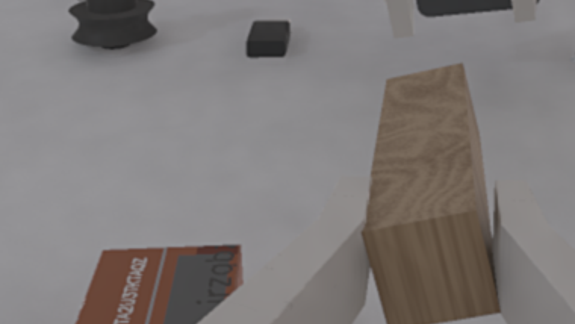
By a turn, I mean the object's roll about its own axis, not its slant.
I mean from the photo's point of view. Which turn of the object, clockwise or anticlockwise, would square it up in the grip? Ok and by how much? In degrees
Clockwise, 13.6°

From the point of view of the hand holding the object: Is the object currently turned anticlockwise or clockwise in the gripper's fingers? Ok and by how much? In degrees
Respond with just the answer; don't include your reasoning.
Anticlockwise, 13.6°
